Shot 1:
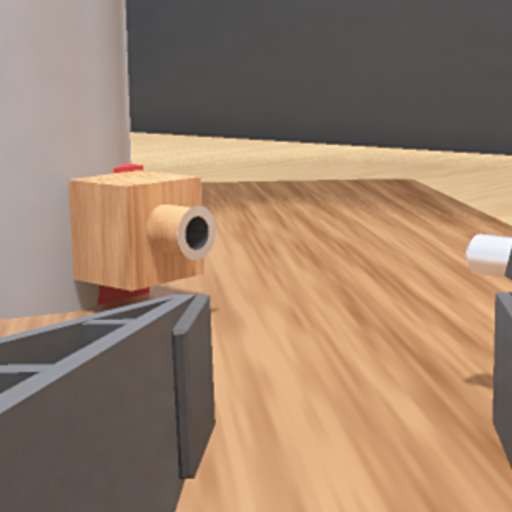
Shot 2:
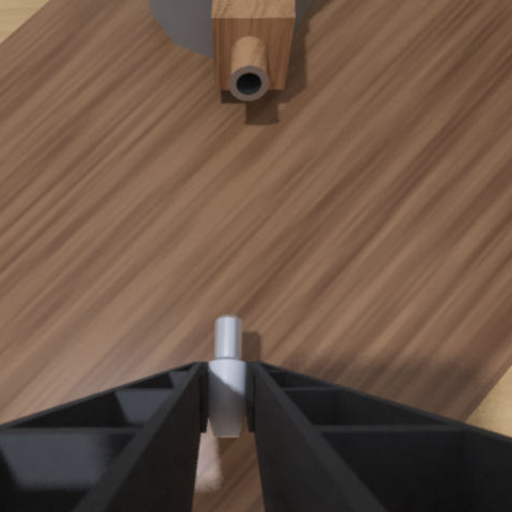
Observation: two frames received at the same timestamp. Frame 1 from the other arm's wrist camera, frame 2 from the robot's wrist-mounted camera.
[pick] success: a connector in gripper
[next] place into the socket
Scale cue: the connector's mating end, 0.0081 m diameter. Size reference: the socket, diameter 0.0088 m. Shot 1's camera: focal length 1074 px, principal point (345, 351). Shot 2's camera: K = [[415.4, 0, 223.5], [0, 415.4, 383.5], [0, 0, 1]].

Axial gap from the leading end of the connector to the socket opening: 85.4 mm
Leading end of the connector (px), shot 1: (473, 253)
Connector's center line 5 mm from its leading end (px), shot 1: (494, 256)
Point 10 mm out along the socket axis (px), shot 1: (225, 237)
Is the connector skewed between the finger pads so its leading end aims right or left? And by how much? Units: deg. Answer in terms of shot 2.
2.0 degrees right
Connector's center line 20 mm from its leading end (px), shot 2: (227, 383)
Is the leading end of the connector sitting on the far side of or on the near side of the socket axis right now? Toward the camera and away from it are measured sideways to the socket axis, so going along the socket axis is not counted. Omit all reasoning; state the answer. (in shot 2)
Near side
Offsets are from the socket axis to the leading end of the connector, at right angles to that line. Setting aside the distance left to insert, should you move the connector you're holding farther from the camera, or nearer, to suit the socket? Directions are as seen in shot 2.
Farther
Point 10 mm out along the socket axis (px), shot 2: (249, 109)
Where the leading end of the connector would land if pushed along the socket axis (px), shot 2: (228, 69)
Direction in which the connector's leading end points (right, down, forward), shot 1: [-0.78, -0.16, 0.60]
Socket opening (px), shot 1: (197, 233)
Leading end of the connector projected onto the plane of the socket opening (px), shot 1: (176, 214)
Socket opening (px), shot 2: (248, 84)
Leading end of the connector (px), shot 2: (229, 317)
